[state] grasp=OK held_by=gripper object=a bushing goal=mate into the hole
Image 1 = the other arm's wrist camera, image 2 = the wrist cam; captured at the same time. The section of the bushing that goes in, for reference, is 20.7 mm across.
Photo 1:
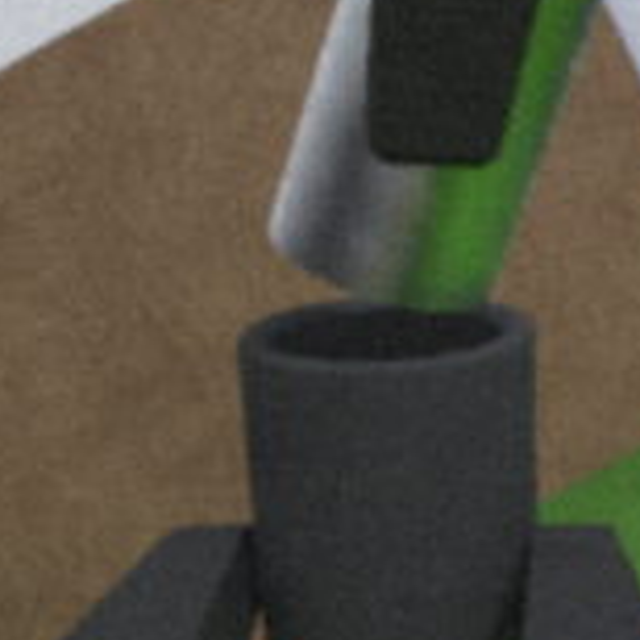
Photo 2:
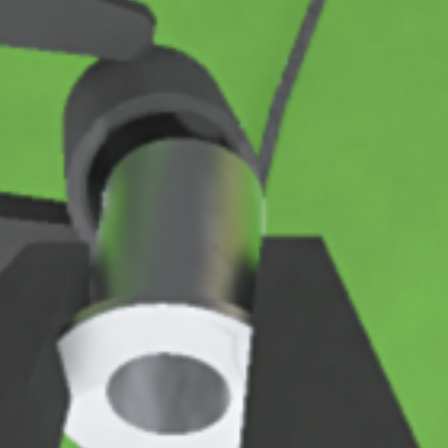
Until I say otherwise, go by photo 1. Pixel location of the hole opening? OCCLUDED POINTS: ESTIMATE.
(385, 327)

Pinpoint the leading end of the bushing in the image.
(381, 256)

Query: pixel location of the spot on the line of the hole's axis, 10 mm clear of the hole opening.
(380, 215)

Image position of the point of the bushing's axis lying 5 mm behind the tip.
(398, 205)

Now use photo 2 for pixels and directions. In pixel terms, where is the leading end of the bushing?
(183, 202)

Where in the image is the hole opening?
(164, 189)

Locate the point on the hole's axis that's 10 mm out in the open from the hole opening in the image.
(171, 215)

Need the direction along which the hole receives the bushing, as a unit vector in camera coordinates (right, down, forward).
[-0.25, -0.43, 0.87]

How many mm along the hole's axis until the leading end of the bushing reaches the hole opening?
5.9 mm

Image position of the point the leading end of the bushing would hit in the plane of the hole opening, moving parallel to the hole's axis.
(178, 187)

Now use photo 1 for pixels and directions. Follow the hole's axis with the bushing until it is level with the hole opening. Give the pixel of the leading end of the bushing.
(384, 321)

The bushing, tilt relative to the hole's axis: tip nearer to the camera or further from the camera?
Further

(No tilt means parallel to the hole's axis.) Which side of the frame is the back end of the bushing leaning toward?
Right

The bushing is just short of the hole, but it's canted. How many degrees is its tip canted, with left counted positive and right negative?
+19°

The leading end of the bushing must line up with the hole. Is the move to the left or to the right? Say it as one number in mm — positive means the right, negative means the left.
0.1

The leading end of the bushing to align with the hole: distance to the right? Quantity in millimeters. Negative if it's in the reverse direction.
0.1

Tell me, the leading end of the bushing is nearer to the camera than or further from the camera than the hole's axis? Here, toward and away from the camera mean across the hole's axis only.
Further

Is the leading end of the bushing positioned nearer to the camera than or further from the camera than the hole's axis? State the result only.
Further

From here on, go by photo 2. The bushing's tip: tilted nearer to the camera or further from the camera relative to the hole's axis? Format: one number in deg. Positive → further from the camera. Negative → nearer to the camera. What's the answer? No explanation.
-16

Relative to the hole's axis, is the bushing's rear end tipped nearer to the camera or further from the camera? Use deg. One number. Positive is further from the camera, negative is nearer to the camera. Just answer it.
16
